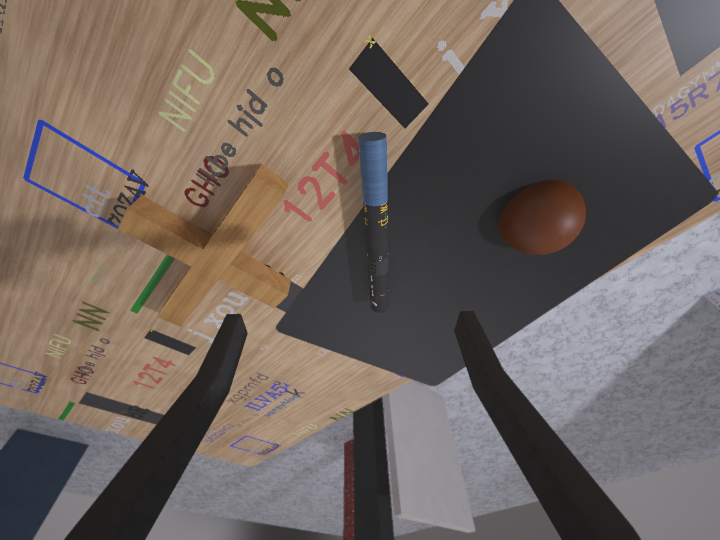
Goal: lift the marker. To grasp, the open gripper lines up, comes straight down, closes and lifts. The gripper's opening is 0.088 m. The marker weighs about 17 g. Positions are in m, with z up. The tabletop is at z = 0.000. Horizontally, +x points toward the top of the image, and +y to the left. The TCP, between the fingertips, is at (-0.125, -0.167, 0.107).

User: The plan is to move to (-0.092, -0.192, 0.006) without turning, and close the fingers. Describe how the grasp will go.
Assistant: It's held firmly, and lifts cleanly.

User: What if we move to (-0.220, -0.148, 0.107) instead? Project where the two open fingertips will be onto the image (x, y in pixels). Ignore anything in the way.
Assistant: (250, 427) and (394, 423)

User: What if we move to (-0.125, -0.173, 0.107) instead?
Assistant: (260, 323) and (472, 321)
